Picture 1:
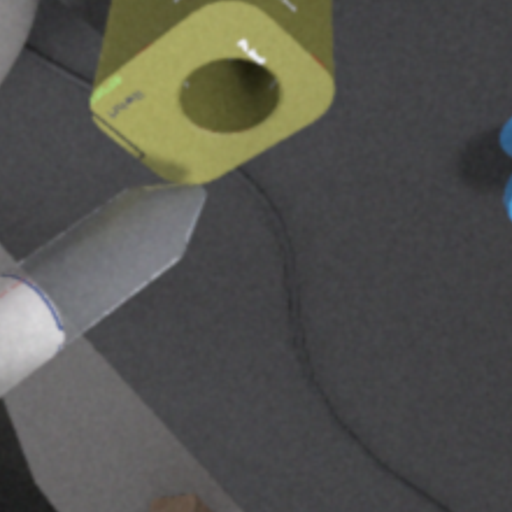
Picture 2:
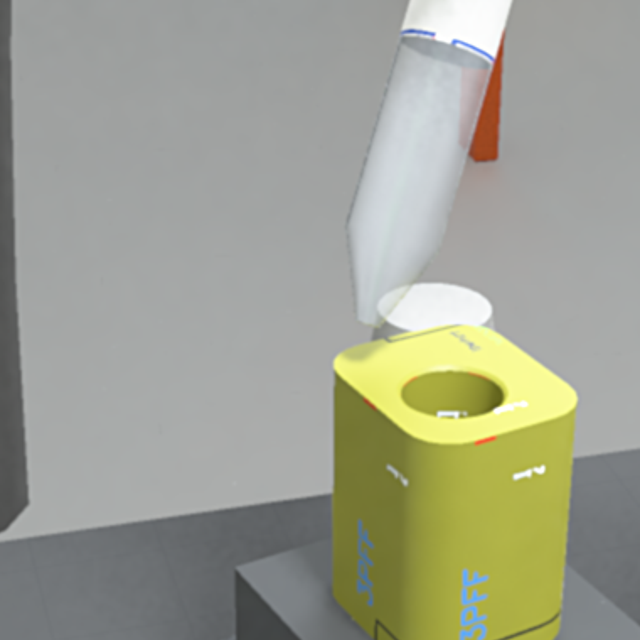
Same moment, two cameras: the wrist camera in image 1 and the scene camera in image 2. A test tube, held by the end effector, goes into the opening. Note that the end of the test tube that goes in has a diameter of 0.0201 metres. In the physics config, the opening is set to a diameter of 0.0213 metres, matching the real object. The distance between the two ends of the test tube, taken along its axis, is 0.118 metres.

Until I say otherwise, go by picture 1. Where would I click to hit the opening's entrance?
(228, 99)
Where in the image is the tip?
(196, 191)
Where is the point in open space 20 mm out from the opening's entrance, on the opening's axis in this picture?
(224, 157)
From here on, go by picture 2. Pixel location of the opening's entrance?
(452, 391)
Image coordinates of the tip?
(367, 324)
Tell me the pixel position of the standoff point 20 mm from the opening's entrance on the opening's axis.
(456, 302)
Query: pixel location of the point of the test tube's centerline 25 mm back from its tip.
(401, 207)
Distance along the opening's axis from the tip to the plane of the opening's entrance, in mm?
10.2 mm
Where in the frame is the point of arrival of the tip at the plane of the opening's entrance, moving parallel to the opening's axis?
(366, 368)
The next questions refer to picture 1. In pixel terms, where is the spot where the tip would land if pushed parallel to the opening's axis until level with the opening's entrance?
(199, 162)
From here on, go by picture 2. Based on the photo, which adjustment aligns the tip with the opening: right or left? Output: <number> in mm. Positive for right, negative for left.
17.8
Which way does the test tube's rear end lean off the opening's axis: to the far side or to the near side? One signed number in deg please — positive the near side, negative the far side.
-31
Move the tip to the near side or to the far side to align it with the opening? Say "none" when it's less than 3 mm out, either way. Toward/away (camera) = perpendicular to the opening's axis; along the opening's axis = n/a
near side
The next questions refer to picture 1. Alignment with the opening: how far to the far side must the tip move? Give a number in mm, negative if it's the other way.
-19.2
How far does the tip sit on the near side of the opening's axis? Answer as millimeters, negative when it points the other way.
-19.2
